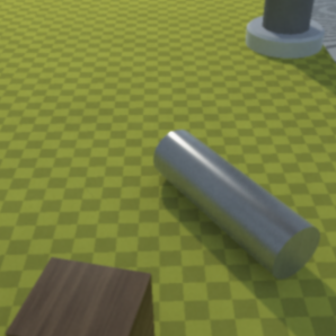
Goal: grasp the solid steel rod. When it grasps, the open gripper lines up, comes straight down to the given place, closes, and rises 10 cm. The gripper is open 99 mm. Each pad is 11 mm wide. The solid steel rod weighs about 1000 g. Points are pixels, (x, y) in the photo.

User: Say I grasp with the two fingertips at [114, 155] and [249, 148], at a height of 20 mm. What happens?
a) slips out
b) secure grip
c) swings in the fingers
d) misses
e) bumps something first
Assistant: a
